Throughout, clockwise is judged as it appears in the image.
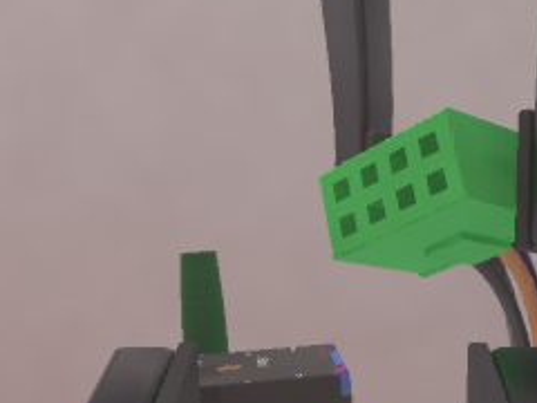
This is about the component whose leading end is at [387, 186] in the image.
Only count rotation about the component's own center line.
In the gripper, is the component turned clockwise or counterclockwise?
counterclockwise
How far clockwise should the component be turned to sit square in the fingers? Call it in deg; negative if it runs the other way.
18
